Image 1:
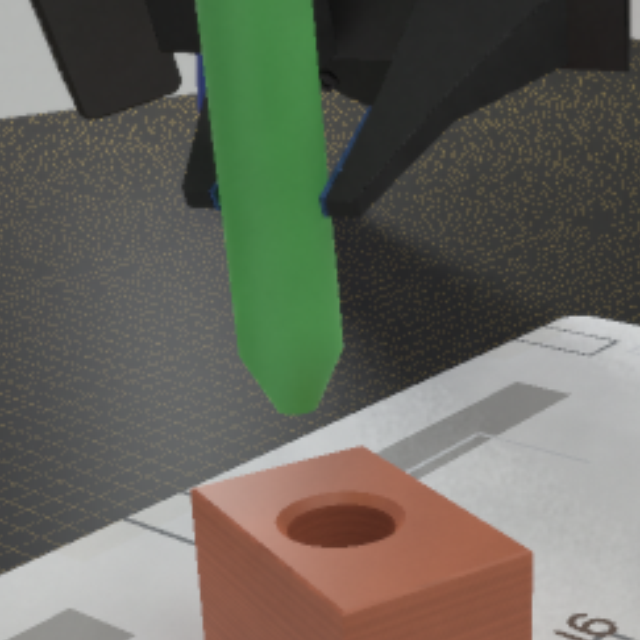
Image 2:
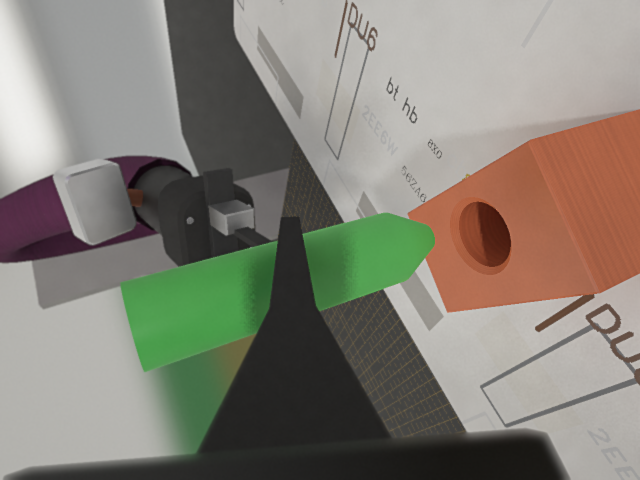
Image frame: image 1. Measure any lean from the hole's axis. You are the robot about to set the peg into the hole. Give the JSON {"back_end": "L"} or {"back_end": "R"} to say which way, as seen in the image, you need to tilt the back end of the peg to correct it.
{"back_end": "R"}
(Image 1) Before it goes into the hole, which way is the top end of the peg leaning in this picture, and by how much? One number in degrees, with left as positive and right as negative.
3°
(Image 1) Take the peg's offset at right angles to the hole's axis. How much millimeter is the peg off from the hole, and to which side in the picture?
7.3 mm to the left
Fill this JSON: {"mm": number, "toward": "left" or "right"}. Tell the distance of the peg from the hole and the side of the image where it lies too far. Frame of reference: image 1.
{"mm": 7.3, "toward": "left"}
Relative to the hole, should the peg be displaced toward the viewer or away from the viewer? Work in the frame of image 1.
Toward the viewer
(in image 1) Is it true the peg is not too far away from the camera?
No
